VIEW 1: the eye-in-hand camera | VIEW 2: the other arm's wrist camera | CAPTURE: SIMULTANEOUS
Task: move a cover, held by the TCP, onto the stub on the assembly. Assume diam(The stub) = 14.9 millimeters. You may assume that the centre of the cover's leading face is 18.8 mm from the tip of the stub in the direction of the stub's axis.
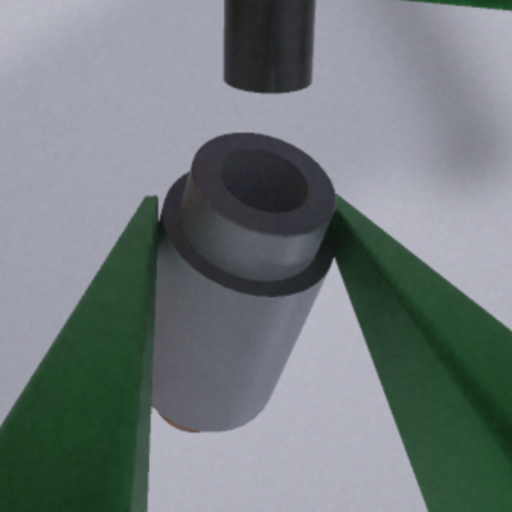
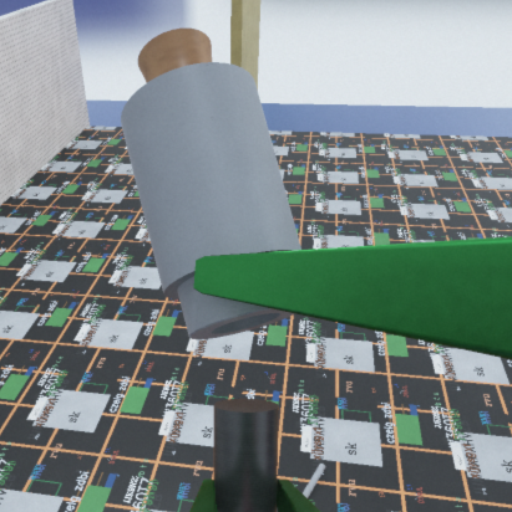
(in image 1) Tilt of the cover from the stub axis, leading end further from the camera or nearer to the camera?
Nearer
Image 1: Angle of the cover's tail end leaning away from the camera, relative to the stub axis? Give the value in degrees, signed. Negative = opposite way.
+15
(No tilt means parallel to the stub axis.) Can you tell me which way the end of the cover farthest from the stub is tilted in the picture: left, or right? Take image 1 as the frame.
Left
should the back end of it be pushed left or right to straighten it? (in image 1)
right
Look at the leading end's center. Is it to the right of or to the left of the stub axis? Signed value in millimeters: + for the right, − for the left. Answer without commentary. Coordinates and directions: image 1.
0.0
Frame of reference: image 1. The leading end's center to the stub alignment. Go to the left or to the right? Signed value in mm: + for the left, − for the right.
0.0
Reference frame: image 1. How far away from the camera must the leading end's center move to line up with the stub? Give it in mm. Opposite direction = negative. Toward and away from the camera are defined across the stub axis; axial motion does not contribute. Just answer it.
-0.4
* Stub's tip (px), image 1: (267,78)
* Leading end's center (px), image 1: (264,179)
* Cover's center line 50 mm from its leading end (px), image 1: (205,349)
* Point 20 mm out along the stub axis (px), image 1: (264,186)
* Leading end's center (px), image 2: (245,323)
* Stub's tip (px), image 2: (246,405)
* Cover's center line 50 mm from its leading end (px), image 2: (191,120)
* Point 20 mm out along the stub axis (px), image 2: (247,318)
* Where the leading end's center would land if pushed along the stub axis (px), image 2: (244,405)
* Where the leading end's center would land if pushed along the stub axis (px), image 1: (267,78)
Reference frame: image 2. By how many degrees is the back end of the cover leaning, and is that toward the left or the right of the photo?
15°, toward the left.
